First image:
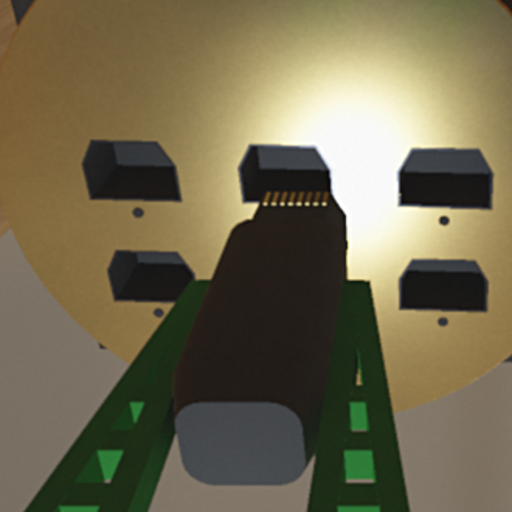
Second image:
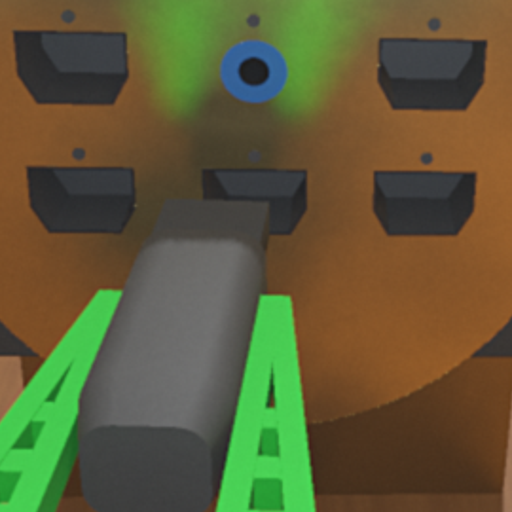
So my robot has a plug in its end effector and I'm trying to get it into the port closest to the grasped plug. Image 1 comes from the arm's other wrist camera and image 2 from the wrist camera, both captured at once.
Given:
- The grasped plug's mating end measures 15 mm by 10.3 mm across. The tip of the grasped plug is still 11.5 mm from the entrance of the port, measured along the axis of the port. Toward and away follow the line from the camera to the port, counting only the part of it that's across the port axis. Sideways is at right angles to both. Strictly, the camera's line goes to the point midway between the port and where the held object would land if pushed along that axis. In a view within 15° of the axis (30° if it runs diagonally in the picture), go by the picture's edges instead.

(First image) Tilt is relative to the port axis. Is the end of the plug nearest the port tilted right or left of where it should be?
left
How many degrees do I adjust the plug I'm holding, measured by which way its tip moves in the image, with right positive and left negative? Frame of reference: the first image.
2.0°
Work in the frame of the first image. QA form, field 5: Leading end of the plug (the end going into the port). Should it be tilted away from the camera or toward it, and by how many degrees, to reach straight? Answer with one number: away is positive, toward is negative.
-2.2°
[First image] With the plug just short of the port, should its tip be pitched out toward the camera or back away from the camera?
Out toward the camera
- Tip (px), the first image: [300, 219]
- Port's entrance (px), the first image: [286, 175]
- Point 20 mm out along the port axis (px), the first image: [260, 239]
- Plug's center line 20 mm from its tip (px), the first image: [281, 293]
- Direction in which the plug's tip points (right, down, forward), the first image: [0.00, -0.48, 0.88]
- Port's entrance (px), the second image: [255, 202]
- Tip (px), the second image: [218, 229]
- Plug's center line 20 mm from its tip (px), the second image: [194, 311]
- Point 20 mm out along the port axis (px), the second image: [244, 270]
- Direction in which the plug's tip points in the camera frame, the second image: [-0.01, -0.37, 0.93]
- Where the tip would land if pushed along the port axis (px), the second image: [226, 192]
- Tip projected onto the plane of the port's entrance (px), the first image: [312, 183]
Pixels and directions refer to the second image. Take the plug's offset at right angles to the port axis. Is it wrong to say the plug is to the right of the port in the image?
Yes
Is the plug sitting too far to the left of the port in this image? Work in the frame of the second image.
Yes
